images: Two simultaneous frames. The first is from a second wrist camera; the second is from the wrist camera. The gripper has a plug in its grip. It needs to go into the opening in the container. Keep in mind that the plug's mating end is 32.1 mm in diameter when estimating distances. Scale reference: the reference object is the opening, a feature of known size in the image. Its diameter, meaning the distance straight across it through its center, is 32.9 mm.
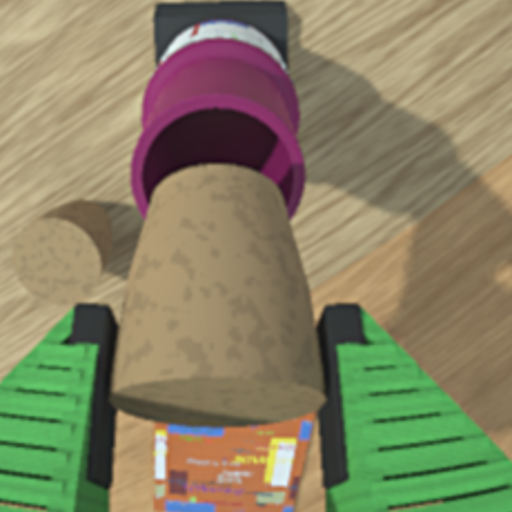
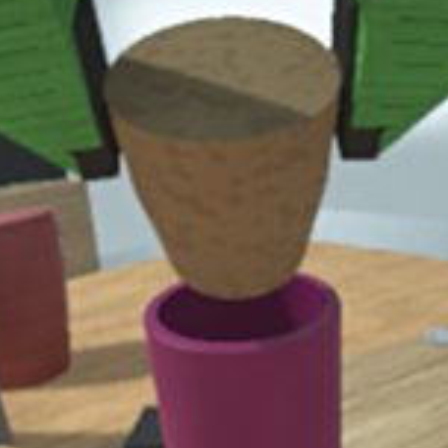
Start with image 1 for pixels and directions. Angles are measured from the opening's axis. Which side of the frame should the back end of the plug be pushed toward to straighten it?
Left

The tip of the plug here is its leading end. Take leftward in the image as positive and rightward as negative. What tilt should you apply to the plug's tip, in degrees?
-2°

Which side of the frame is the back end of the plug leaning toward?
Right

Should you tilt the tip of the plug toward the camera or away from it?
away

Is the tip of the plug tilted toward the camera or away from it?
toward

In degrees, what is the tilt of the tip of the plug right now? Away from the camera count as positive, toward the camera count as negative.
-28°
